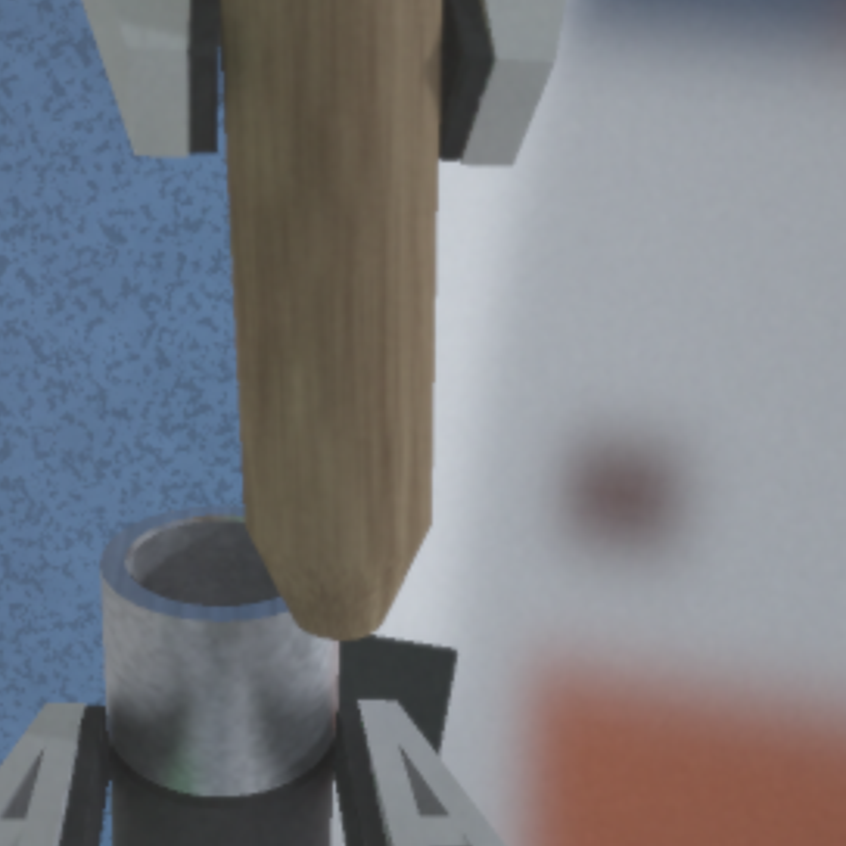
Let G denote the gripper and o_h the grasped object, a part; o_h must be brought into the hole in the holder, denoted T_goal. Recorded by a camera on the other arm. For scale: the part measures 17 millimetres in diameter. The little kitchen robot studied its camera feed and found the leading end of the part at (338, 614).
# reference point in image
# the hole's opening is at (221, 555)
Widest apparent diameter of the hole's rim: 183 px
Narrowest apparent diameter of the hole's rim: 86 px
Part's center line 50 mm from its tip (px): (329, 51)
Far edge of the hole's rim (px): (227, 516)
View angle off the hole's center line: 62 deg
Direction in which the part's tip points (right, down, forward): [0.05, 0.96, 0.29]

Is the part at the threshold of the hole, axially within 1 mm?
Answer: Yes
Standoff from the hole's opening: 0.4 mm
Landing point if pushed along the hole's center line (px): (338, 618)

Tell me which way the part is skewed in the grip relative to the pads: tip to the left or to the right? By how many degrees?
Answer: Right, 5 deg

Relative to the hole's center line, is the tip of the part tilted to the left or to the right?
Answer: Right

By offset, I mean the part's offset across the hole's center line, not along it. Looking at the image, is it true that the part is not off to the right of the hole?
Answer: No

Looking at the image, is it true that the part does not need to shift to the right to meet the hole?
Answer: Yes

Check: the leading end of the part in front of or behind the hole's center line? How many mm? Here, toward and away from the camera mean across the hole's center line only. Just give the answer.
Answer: In front, 11.7 mm
